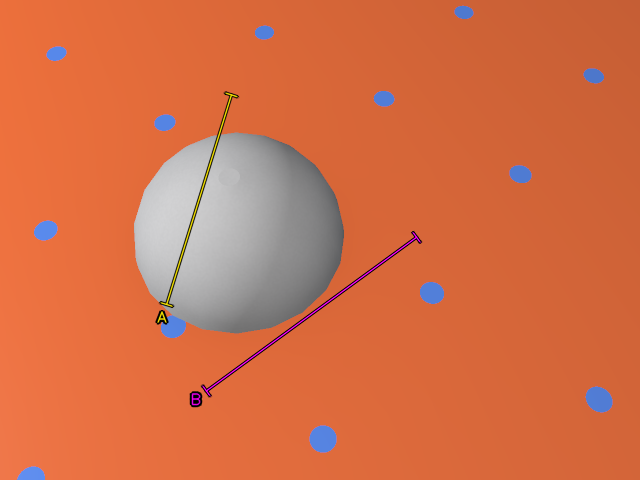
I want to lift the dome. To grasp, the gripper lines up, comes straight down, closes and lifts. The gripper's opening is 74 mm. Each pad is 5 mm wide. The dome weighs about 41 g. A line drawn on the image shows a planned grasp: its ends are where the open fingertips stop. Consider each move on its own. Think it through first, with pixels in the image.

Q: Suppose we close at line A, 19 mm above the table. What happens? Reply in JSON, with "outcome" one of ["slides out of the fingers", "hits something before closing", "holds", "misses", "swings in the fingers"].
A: Open fingertips: [166, 304] and [231, 94]
Way in: clear.
The fingers overlap it by 12 mm from their tips.
They meet a corner or a slope.
That's too steep for friction to hold.
Answer: {"outcome": "slides out of the fingers"}

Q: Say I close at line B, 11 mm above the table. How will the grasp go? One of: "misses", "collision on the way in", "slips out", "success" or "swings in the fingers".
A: Open fingertips: [206, 390] and [416, 237]
Way in: clear.
Between the pads: nothing. They close 6 mm to the side of it.
Answer: misses
